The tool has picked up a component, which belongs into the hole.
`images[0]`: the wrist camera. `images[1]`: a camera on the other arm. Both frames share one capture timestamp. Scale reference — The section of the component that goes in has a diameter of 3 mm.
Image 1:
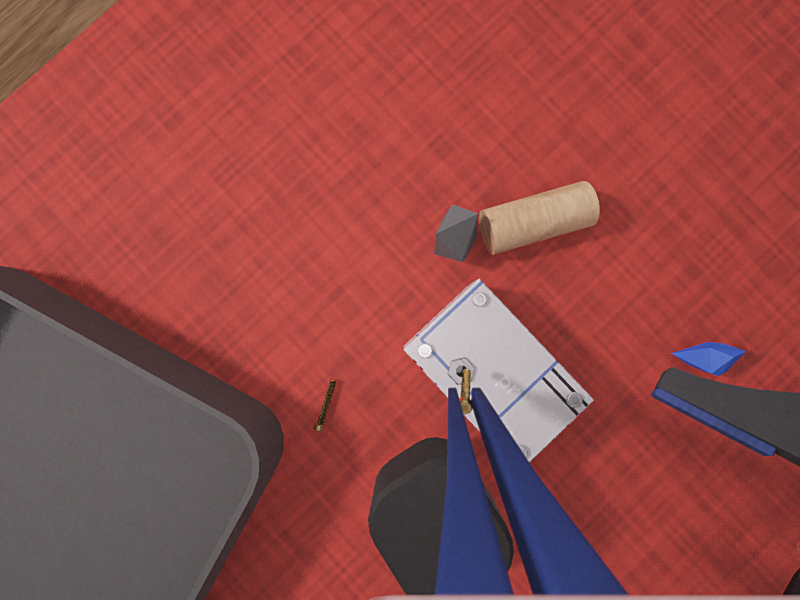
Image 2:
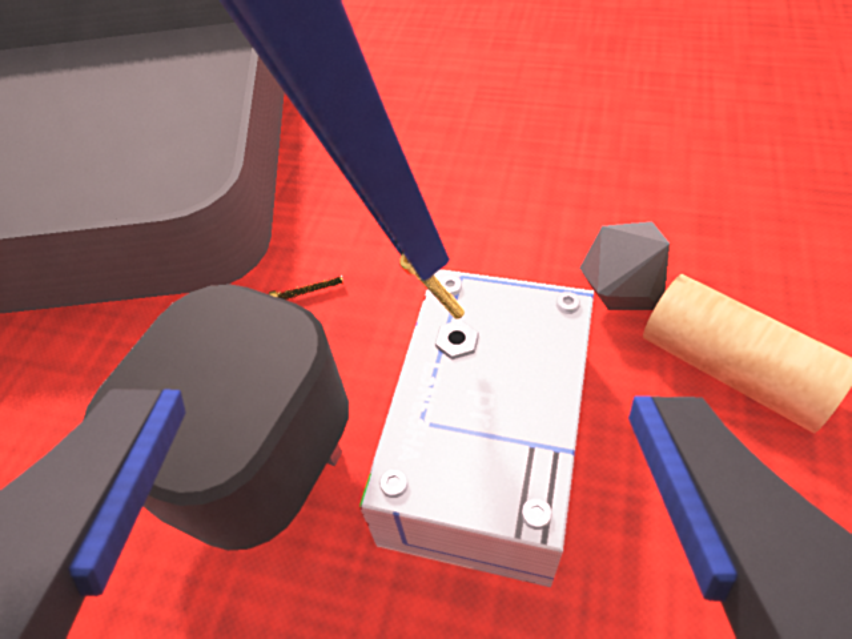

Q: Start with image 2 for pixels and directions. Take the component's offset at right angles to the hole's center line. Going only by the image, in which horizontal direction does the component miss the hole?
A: Rightward

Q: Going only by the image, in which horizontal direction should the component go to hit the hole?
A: Leftward

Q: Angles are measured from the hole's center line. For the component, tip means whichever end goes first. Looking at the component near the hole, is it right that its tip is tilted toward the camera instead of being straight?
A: No

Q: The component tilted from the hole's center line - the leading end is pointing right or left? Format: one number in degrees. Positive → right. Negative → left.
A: 23.8

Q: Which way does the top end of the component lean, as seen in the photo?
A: Left

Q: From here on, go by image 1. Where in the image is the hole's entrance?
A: [461, 371]

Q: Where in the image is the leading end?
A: [466, 372]

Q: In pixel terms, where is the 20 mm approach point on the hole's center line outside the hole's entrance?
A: [470, 378]

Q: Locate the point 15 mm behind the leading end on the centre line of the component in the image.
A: [465, 396]

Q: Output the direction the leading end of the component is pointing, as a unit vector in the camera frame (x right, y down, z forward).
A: [0.17, -0.33, 0.93]

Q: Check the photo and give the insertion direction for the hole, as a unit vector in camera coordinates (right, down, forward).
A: [0.00, 0.05, 1.00]

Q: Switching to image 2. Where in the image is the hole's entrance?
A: [456, 337]

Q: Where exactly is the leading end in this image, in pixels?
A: [459, 314]

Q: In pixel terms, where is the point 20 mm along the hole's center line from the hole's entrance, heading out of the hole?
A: [453, 279]

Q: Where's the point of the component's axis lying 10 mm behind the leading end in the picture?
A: [437, 289]

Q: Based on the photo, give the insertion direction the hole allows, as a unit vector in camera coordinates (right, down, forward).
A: [0.08, 0.59, 0.80]

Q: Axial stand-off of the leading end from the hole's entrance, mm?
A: 9 mm

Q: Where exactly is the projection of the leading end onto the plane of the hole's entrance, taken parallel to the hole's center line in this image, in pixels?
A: [460, 337]

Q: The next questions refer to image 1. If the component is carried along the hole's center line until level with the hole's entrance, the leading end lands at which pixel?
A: [463, 369]
